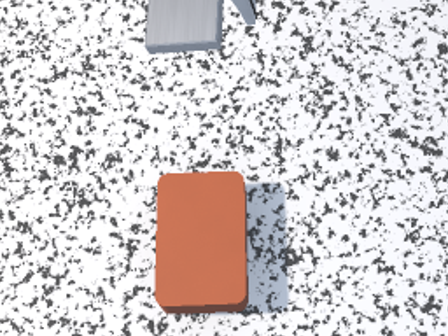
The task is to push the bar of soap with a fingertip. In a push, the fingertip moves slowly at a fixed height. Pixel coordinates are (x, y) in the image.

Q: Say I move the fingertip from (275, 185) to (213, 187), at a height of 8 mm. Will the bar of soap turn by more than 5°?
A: Yes.
